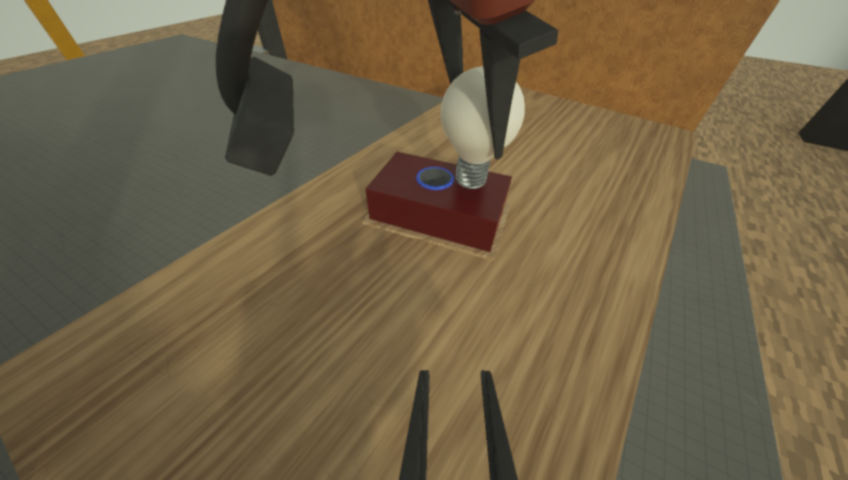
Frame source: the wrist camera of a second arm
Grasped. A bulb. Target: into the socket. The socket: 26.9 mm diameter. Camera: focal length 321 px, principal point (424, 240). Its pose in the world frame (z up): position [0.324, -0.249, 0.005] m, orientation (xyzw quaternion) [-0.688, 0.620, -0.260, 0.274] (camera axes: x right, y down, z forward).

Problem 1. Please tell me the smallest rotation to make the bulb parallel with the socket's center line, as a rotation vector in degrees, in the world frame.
[0, 6, 0]
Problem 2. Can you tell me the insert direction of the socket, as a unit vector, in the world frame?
[0.00, 0.00, -1.00]
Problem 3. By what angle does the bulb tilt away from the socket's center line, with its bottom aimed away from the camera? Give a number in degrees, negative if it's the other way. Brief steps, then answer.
If it were straight, the bulb would be seen about 56° from end-on
It's seen about 50° from end-on
Its tail end leans 56 - 50 = 6° towards the camera, so its bottom points away from the camera
So: 6
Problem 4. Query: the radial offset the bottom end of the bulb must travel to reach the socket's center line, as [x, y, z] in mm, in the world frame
[1.3, 29.9, 0.0]
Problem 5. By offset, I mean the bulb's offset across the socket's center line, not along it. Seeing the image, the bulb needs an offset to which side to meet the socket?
The left
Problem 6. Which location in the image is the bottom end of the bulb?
(470, 179)
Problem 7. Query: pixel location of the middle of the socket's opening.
(435, 176)
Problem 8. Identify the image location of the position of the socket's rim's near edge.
(433, 186)
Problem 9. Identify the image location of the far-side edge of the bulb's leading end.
(471, 170)
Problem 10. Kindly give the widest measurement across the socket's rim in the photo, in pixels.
32
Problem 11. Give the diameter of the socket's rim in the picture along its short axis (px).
18
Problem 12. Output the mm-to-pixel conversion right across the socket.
1.2
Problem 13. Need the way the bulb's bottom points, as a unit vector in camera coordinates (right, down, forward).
[-0.01, 0.62, 0.78]
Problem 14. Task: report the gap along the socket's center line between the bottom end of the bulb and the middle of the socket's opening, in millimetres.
1.3
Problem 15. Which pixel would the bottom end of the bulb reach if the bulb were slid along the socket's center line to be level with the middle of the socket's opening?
(470, 180)
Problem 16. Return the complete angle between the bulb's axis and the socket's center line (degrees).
6
